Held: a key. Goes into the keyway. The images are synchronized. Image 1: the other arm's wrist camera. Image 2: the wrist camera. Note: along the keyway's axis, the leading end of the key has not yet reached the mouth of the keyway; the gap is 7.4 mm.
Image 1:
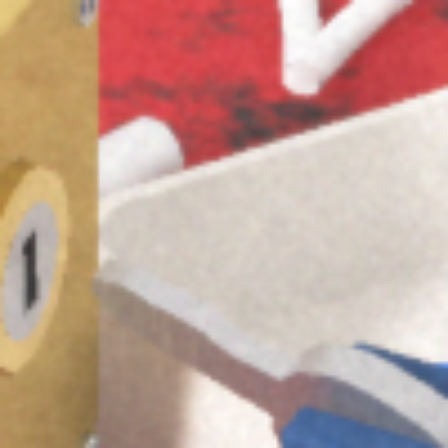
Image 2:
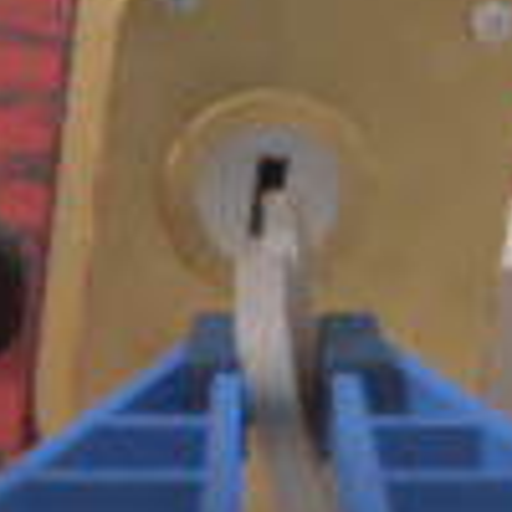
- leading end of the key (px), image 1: [99, 274]
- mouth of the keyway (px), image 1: [29, 271]
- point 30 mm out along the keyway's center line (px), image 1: [320, 334]
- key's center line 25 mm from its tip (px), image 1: [315, 406]
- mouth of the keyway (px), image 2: [268, 197]
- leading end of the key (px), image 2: [286, 201]
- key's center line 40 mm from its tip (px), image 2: [293, 462]
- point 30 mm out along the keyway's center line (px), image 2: [339, 283]
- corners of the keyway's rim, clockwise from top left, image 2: [258, 154], [290, 156], [278, 239], [247, 237]
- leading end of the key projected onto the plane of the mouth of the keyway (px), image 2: [270, 182]
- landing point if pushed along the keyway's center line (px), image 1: [29, 259]
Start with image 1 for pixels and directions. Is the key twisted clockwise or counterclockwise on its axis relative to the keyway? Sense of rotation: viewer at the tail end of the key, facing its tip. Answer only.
counterclockwise
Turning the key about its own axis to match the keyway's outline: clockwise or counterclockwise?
clockwise
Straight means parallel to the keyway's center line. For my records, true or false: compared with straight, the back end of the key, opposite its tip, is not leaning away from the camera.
False
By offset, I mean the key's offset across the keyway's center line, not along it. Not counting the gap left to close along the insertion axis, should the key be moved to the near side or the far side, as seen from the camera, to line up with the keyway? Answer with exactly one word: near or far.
far
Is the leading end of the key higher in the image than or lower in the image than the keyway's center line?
higher
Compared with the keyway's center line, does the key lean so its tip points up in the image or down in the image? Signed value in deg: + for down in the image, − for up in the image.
-18
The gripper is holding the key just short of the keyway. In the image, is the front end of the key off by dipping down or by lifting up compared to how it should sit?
up
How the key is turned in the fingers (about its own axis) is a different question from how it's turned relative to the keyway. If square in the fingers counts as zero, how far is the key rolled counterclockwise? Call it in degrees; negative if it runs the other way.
+13
